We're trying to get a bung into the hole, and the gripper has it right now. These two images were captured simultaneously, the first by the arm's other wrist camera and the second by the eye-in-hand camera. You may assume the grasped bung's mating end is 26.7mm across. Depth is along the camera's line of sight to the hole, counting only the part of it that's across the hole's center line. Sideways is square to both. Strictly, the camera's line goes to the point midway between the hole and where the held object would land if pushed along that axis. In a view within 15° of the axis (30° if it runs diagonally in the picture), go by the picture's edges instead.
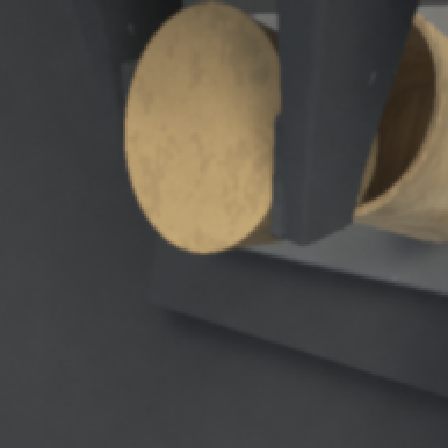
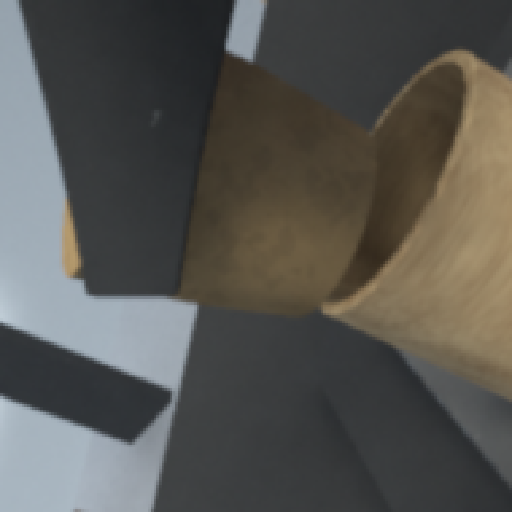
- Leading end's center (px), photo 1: (315, 156)
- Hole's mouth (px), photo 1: (357, 116)
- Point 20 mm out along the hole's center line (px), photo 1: (287, 81)
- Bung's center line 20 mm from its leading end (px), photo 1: (251, 146)
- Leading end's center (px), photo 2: (322, 226)
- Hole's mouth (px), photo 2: (381, 190)
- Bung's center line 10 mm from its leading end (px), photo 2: (256, 205)
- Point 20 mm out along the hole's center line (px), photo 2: (243, 115)
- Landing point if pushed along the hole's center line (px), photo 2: (341, 236)
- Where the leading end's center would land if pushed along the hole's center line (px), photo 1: (325, 160)
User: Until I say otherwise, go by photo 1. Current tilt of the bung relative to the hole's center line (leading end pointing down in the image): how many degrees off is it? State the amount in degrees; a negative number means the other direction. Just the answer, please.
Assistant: -4
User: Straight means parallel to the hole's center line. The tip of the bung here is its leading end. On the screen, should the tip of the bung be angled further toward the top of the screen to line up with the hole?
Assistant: No
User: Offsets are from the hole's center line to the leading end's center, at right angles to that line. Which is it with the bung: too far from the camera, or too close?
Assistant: Too far from the camera, 3.0 mm.
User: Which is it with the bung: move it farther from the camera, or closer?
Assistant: Move it closer to the camera, 3.0 mm.
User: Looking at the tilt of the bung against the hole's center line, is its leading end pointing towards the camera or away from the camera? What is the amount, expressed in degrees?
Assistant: 8° away
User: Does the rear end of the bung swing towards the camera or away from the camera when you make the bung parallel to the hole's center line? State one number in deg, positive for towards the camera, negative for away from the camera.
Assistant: -8
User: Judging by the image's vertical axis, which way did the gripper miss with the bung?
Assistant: Down
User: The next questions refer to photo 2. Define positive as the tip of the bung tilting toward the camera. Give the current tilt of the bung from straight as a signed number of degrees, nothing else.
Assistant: -7
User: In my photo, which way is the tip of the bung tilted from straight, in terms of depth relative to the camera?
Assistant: Away from the camera
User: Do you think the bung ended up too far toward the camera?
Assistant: No
